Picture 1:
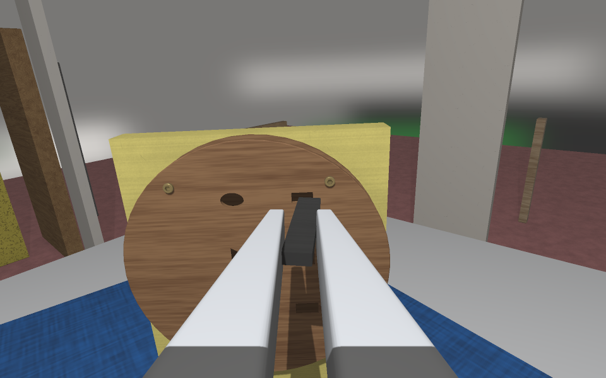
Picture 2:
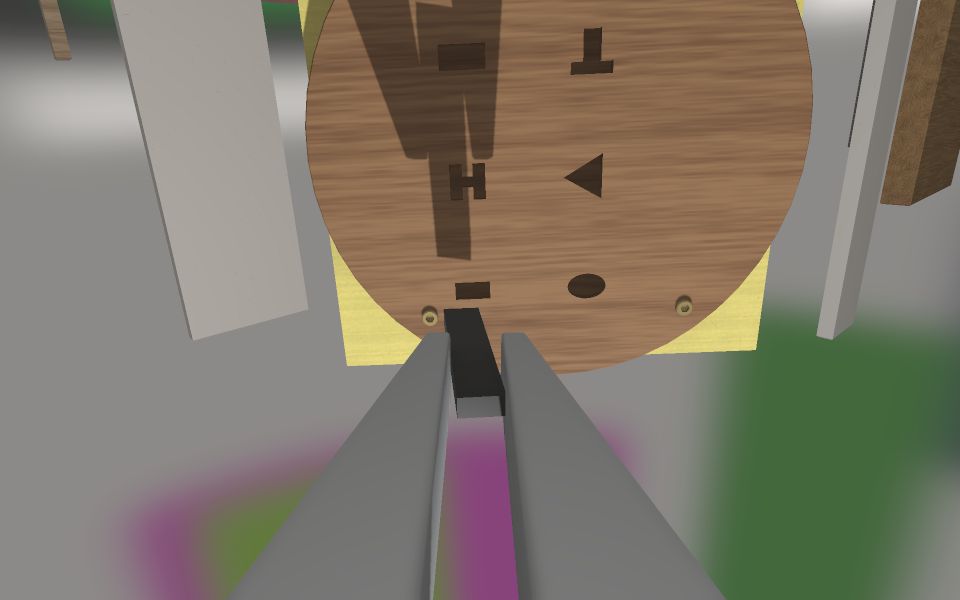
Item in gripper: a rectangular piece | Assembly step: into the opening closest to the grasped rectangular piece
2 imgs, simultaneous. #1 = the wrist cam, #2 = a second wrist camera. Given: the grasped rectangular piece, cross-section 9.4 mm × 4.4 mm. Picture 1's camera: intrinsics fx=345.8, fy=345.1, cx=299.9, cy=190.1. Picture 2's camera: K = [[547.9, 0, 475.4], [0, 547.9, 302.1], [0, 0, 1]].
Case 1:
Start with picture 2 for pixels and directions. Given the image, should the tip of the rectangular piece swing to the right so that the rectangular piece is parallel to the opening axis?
yes

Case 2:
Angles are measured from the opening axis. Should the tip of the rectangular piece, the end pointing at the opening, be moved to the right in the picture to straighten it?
Yes
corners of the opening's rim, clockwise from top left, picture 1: (291, 192), (312, 192), (313, 202), (291, 203)
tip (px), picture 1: (309, 202)
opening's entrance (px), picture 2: (472, 290)
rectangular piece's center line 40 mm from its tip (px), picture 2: (477, 387)

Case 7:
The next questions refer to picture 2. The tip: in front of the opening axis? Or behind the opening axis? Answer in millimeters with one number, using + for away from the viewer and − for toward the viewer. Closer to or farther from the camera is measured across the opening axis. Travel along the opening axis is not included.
+2.9

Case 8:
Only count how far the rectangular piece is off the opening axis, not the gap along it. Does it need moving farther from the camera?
No.
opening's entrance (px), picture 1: (302, 197)
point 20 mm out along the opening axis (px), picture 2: (472, 315)
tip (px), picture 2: (461, 315)
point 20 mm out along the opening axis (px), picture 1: (302, 214)

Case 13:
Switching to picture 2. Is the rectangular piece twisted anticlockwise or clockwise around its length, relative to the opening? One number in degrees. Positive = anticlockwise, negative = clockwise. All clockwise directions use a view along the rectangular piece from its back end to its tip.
-2
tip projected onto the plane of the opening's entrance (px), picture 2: (462, 299)
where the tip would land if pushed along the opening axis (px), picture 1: (308, 192)
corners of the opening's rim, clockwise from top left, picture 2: (455, 283), (489, 281), (490, 298), (456, 299)
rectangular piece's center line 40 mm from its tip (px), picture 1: (299, 246)
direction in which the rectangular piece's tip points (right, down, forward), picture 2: [-0.11, -0.34, 0.94]
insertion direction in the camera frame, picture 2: [0.00, -0.33, 0.94]

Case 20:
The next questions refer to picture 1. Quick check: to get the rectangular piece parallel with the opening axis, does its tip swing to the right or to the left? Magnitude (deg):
left, 6°

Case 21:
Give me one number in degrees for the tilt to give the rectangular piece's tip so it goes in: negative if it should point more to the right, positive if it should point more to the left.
+6°

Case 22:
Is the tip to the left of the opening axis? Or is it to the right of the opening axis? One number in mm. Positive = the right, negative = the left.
+3.2

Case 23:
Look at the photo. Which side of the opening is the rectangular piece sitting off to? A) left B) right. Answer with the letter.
B
